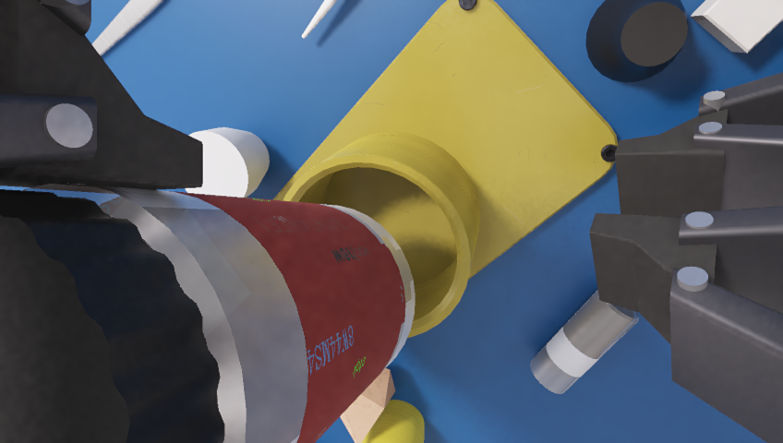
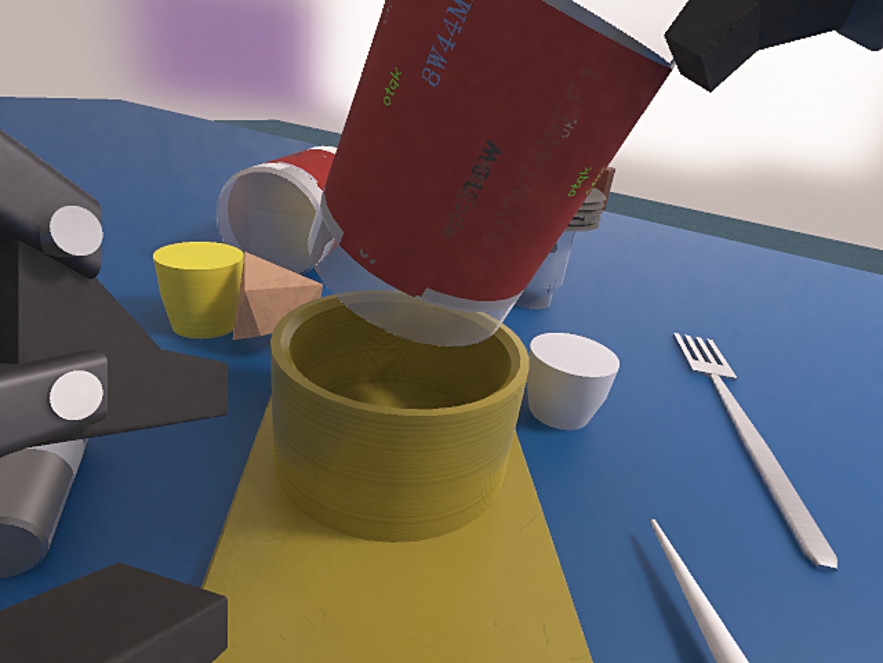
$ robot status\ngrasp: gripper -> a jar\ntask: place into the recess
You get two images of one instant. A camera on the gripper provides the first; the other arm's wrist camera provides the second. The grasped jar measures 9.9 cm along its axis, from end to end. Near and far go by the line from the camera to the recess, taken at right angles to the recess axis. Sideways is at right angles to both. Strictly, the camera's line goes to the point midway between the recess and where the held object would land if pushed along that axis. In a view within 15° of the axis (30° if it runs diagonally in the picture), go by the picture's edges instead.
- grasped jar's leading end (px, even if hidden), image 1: (329, 294)
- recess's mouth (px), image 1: (368, 254)
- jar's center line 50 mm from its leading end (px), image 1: (228, 332)
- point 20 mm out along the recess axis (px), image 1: (346, 285)
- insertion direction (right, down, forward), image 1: [0.25, -0.36, 0.90]
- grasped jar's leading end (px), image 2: (408, 276)
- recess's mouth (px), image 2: (403, 339)
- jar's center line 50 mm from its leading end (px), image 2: (497, 94)
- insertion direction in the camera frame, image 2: [-0.13, 0.89, 0.44]
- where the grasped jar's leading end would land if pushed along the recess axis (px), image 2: (404, 319)
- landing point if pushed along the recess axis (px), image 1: (343, 275)
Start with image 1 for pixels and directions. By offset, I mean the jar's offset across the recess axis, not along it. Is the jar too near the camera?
No
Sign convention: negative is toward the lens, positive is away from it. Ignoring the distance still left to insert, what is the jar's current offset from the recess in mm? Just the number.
12
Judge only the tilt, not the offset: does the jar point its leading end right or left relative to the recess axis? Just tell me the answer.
right
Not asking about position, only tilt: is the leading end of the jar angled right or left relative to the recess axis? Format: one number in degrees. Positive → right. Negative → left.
13
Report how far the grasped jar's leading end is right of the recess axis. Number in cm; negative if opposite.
-0.2
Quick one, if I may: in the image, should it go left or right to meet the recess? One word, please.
right
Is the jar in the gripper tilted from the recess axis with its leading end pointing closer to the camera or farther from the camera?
farther
